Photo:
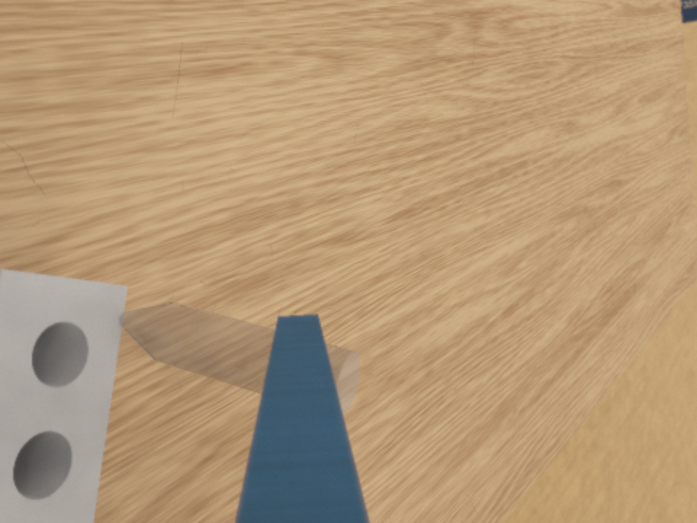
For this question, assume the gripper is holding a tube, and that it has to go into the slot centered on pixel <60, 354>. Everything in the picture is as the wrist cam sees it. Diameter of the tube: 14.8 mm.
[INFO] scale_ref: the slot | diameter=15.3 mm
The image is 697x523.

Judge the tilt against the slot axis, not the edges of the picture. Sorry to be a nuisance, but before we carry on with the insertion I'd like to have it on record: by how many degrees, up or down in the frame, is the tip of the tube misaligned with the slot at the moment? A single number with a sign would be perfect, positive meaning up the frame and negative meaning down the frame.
+6°

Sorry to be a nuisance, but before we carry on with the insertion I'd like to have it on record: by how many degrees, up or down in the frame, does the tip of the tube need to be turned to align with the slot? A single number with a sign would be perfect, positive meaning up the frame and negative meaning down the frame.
-6°

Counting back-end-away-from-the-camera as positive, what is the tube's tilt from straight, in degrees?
17 degrees

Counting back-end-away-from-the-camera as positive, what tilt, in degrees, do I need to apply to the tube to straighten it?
-17 degrees

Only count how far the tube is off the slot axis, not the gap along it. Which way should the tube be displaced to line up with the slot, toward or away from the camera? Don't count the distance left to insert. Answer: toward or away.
toward

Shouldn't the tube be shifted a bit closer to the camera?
Yes

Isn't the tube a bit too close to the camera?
No

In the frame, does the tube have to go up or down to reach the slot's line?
It has to go down in the frame.

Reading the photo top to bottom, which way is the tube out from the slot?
Toward the top

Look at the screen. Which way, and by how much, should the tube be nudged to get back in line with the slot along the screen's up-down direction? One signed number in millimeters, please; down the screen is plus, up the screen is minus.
+11 mm
